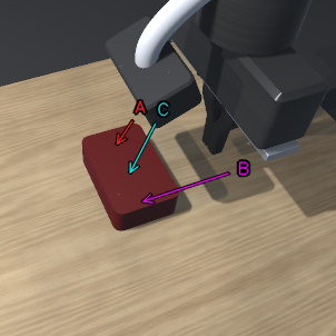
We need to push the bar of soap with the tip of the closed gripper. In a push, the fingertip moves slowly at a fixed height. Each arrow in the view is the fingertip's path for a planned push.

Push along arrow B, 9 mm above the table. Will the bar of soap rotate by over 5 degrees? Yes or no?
Yes
